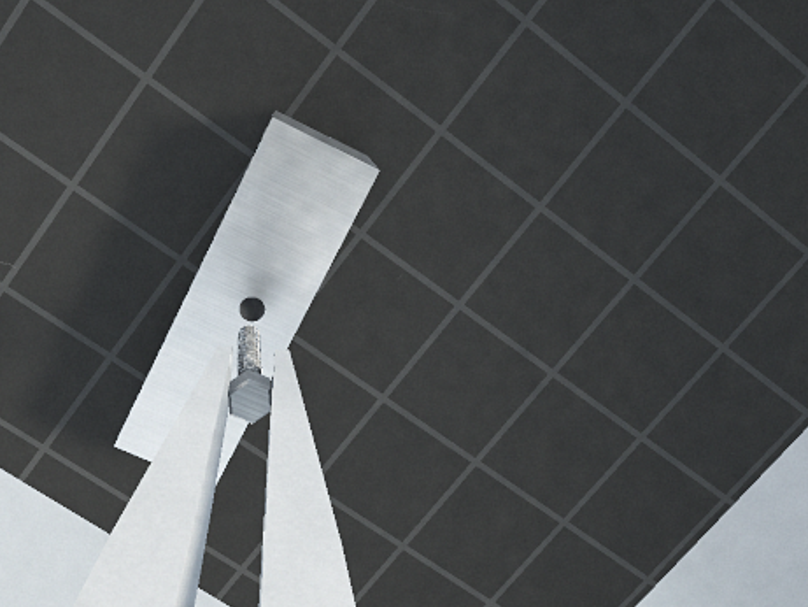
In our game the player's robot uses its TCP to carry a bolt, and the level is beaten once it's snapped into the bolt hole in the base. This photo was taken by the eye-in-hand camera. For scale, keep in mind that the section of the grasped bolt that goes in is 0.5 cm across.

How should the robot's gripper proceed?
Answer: Tilt the bolt's tail end 4° to the left, pivoting on its tip. Shift the bolt 2.7 mm toward the viewer. Then push it straight in.

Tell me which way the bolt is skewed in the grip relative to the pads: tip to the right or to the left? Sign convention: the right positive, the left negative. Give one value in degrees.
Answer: -4
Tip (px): x=248, y=334
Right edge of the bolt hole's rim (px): x=264, y=311
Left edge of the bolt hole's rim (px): x=239, y=307
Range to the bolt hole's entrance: 15.8 cm
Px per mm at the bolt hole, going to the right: 4.2
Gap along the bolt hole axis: 8.6 mm
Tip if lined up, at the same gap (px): x=249, y=323
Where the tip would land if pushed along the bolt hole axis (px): x=251, y=320
